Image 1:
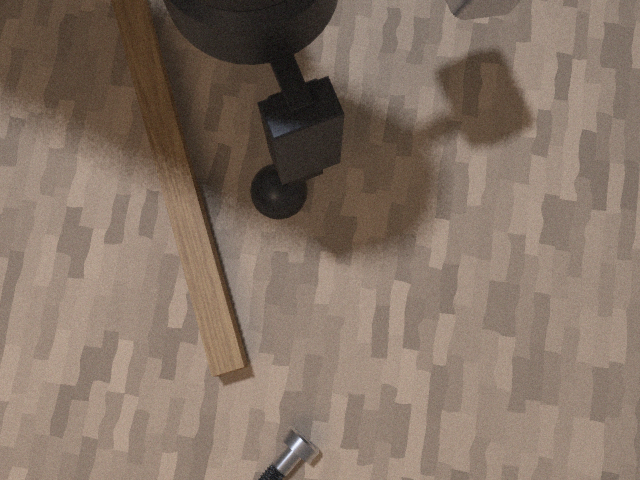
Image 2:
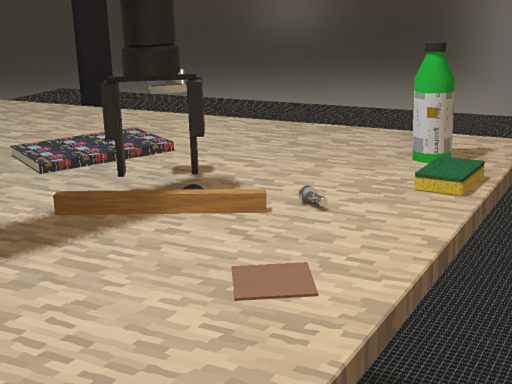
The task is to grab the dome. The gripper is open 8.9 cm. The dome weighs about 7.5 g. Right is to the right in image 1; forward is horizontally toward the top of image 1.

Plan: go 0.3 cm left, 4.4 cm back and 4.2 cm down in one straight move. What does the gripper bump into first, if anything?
The table
